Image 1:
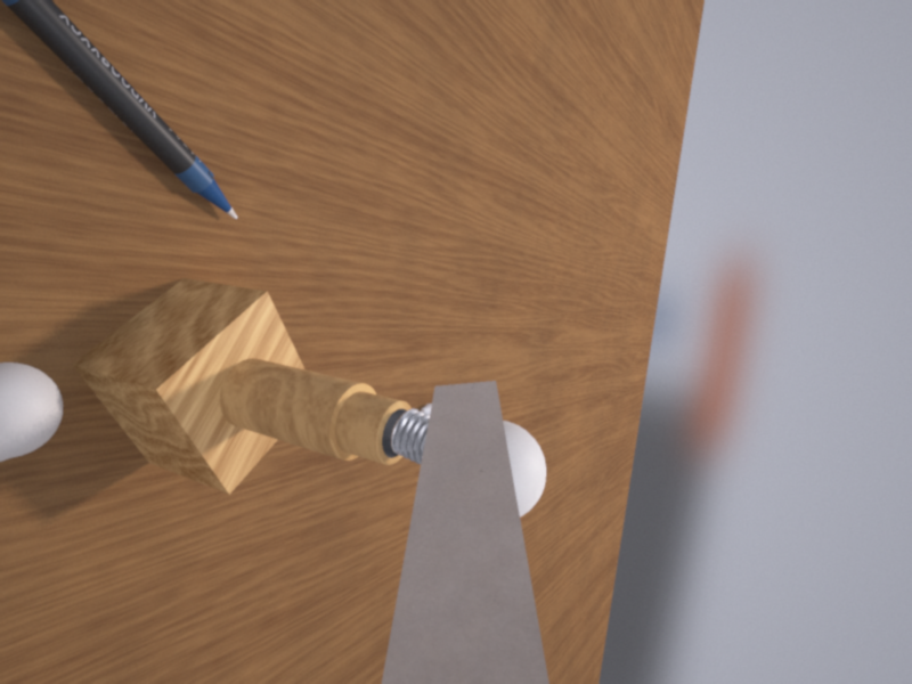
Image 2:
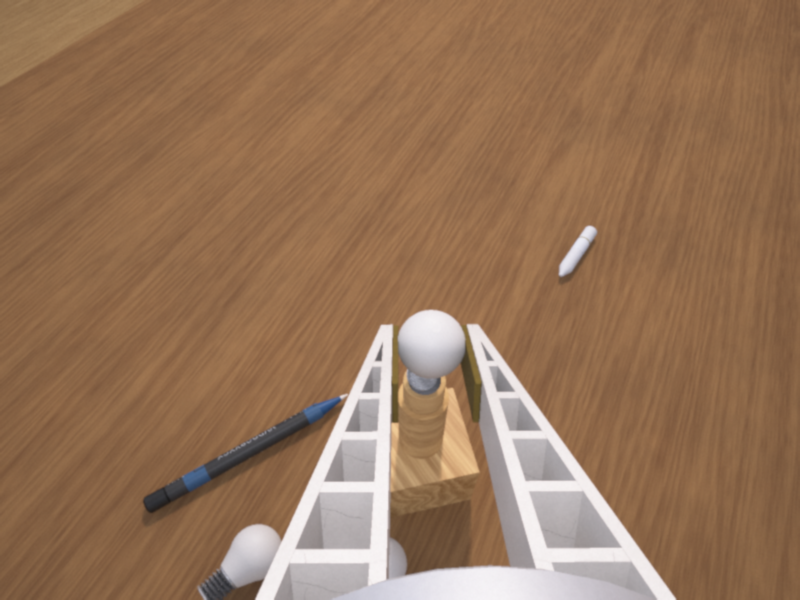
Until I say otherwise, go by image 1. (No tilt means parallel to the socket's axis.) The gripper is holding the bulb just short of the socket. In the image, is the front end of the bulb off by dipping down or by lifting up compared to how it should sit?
up
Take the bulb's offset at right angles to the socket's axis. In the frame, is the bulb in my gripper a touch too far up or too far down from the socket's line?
up
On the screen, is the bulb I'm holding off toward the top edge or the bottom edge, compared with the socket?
top
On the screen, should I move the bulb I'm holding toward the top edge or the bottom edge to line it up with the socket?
bottom
